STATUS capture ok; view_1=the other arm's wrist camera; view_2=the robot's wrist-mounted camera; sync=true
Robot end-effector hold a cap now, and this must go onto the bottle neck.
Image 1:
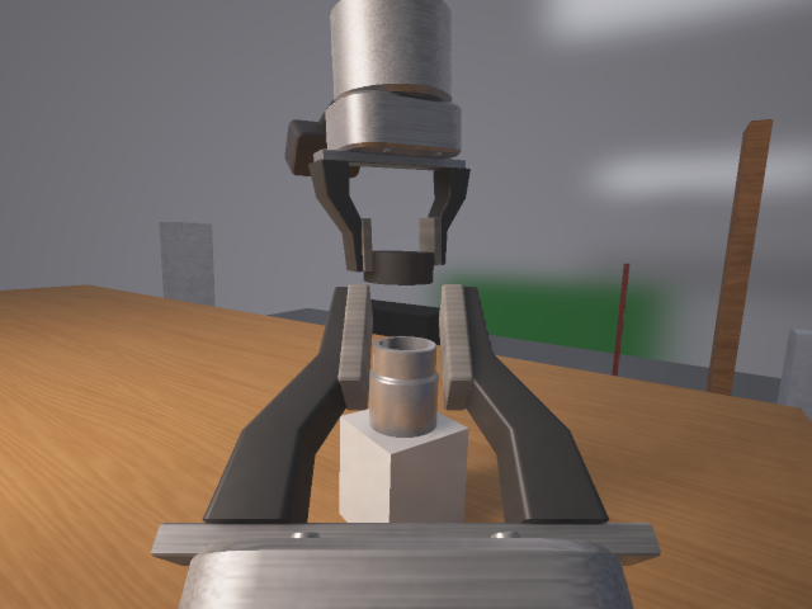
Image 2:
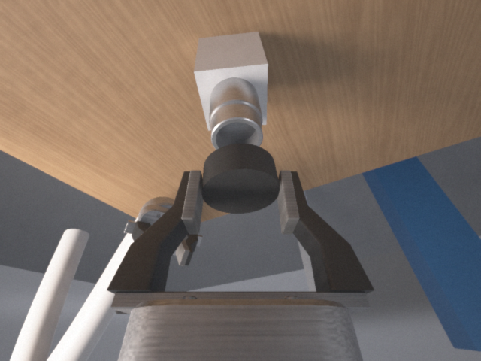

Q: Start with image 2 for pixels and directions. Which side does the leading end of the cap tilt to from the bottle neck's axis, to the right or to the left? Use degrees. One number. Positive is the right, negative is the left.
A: 0
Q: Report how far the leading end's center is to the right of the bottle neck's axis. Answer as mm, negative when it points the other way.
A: -0.1
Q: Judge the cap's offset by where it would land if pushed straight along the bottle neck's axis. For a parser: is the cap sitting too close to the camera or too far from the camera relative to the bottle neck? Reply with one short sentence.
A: It is too close to the camera.
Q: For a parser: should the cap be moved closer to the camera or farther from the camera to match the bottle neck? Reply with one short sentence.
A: It should be moved farther from the camera.
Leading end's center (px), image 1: (398, 281)
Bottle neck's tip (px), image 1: (405, 343)
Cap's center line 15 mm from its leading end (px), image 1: (398, 258)
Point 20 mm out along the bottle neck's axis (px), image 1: (406, 312)
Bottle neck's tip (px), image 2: (237, 139)
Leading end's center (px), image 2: (239, 169)
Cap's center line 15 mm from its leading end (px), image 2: (240, 188)
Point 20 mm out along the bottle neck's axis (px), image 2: (238, 158)
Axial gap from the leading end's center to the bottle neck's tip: 39.2 mm
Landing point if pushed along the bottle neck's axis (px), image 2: (236, 129)
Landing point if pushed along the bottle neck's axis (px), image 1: (396, 340)
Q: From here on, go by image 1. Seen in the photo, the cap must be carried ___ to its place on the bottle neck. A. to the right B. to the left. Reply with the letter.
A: A
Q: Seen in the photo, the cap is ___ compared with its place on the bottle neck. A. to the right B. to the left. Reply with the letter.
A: B
